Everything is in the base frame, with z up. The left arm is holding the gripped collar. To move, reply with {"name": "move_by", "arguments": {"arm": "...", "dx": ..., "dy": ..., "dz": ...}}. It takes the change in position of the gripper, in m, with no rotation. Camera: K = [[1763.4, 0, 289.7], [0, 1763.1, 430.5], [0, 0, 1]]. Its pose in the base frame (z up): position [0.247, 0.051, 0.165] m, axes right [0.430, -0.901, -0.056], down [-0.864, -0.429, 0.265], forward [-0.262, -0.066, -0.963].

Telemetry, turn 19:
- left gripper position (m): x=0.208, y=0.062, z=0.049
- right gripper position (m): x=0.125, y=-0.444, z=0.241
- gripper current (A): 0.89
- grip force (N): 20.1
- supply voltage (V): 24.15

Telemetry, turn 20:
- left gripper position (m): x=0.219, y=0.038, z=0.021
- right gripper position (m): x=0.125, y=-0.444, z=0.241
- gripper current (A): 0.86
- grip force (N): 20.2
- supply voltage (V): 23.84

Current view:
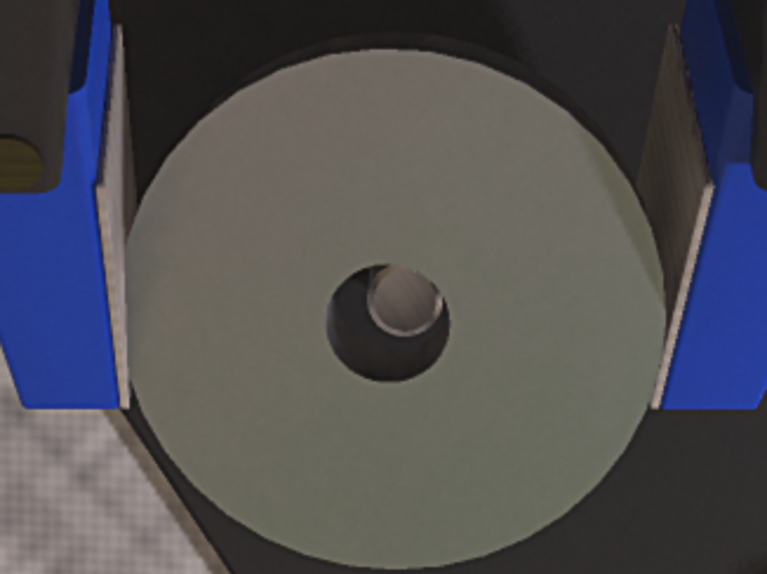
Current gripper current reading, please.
0.86 A

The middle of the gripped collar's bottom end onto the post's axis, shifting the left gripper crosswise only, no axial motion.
{"name": "move_by", "arguments": {"arm": "left", "dx": -0.001, "dy": -0.002, "dz": 0.000}}

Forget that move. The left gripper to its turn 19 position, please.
{"name": "move_by", "arguments": {"arm": "left", "dx": -0.011, "dy": 0.024, "dz": 0.028}}
